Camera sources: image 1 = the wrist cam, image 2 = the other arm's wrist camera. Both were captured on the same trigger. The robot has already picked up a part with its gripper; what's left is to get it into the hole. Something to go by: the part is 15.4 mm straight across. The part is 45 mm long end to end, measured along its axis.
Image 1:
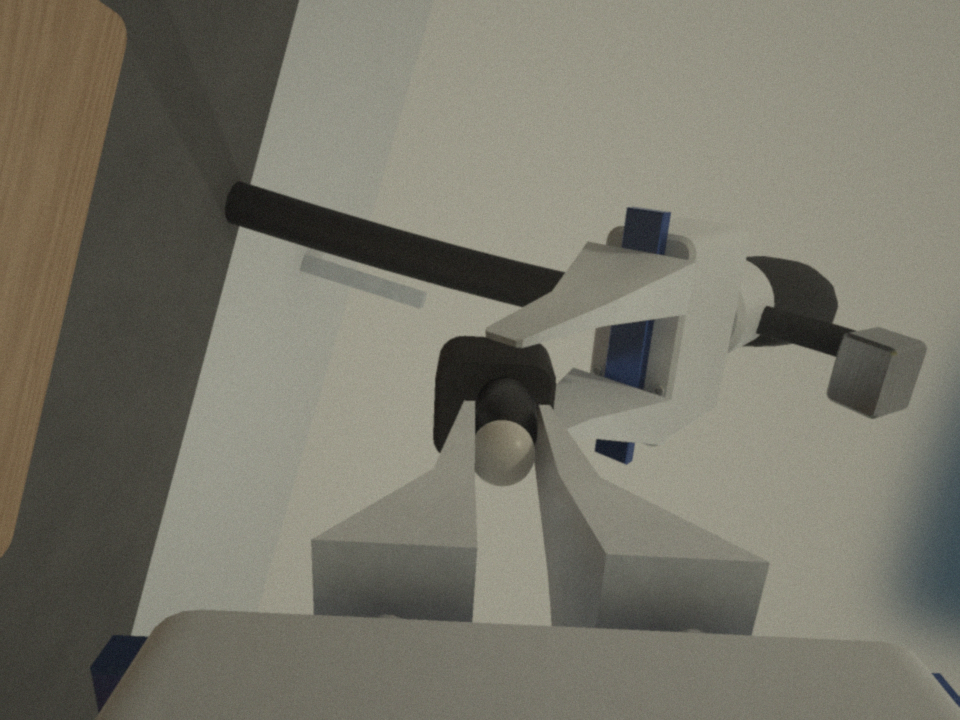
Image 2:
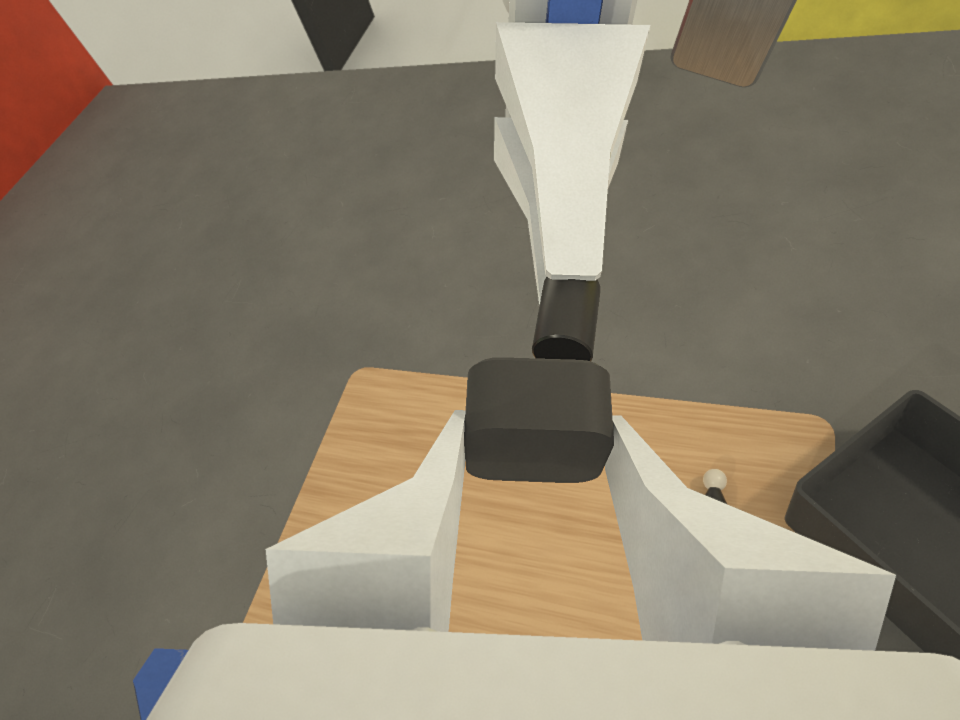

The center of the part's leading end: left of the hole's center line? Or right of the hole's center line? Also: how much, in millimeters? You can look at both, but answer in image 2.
Right, 3 mm
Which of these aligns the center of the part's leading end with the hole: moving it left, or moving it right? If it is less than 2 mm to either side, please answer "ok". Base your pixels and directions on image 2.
Left
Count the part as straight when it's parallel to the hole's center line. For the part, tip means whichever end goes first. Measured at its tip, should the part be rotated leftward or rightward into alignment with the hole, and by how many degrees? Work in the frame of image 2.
Rightward, 8°
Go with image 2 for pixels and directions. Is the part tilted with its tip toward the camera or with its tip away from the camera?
It's tilted 5° with its tip toward the camera.
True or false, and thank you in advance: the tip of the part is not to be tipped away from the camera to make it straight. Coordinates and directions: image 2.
False
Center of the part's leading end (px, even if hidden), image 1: (507, 405)
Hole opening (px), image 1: (504, 403)
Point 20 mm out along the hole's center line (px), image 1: (507, 435)
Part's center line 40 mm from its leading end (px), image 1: (501, 456)
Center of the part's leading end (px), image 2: (561, 354)
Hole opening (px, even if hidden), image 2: (550, 384)
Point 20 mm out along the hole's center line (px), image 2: (549, 316)
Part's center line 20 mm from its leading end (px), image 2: (570, 294)
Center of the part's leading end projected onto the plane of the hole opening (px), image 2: (562, 384)
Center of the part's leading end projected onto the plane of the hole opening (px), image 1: (506, 393)
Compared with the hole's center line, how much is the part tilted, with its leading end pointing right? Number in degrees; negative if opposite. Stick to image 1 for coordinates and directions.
+3
